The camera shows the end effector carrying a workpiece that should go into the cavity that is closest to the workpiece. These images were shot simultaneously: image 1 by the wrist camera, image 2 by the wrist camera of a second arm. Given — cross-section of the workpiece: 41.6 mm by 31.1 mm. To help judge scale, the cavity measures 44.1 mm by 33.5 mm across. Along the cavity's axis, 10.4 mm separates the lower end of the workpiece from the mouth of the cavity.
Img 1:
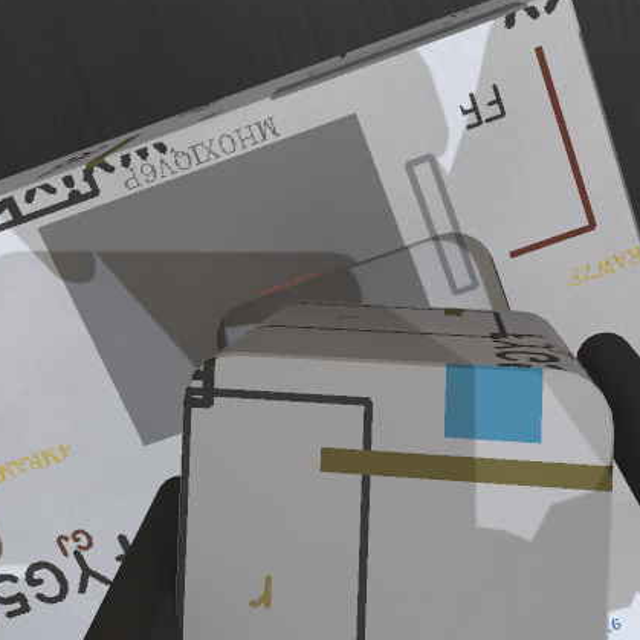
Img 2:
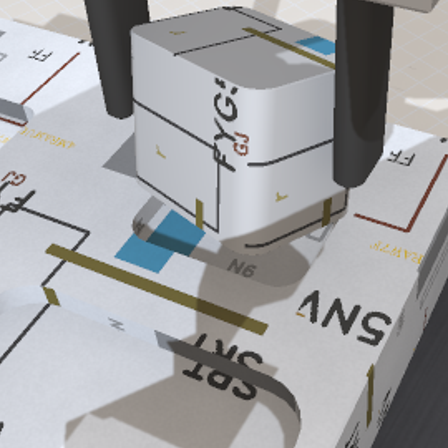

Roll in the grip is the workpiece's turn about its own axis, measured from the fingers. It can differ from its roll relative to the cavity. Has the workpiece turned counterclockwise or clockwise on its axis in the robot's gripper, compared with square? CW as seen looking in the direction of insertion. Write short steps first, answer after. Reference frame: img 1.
Across its leading end, its midline runs from [265, 406] to [558, 424]
Square in the fingers, that would run from [273, 460] to [549, 369]
So it's rolled about 21° clockwise
Answer: clockwise

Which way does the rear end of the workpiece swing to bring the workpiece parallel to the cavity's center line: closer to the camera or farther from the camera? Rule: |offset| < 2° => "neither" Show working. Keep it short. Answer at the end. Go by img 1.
If it were straight, the workpiece would be seen about 31° from end-on
It's seen about 17° from end-on
Its rear end leans 31 - 17 = 14° closer to the camera, so its leading end points farther from the camera
Answer: farther

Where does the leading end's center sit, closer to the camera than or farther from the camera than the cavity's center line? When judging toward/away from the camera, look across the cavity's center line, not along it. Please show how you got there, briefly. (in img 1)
Img 1: leading end at [409, 415], cavity at [377, 365]
Img 2: leading end at [240, 195], cavity at [240, 212]
Let g be the gap along the axis, d the offset away from img 1's camera, and s the offset to the right in img 1
s ≈ 4.1 mm
In img 1 it looks 7.1 mm out along the axis: 0.46 g + 0.89 d - 0.03 s = 7.1
In img 2 it looks 3.7 mm out along the axis: 0.7 g - 0.46 d - 0.55 s = 3.7
Solving: g = 10.3 mm, d = 2.8 mm
Answer: farther

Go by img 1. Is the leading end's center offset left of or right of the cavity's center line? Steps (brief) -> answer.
Leading end at [409, 415], cavity at [377, 365]
Gap along the axis ≈ 10.4 mm
Pushed straight in, it lands at [405, 379]
Its miss has a component of 26.7 px right
Scale that way ≈ 6.46 px/mm
Offset = 26.7 / 6.46 = 4.1 mm
Answer: right

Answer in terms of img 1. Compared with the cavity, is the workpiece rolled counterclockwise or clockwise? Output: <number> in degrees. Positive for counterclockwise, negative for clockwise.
-21

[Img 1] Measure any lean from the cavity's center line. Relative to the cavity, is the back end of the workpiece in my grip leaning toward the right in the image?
No
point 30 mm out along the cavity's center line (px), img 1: [382, 489]
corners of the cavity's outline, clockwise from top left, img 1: [202, 316], [479, 220], [545, 411], [284, 498]
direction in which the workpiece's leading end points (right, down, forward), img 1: [0.09, 0.02, 1.00]
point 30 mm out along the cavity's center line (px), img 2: [227, 111]
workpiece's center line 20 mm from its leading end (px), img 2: [243, 111]
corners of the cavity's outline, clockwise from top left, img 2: [195, 143], [355, 192], [293, 294], [120, 232]
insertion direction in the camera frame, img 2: [0.04, 0.70, 0.71]
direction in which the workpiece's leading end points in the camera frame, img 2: [-0.06, 0.86, 0.50]
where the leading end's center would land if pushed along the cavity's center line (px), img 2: [244, 227]
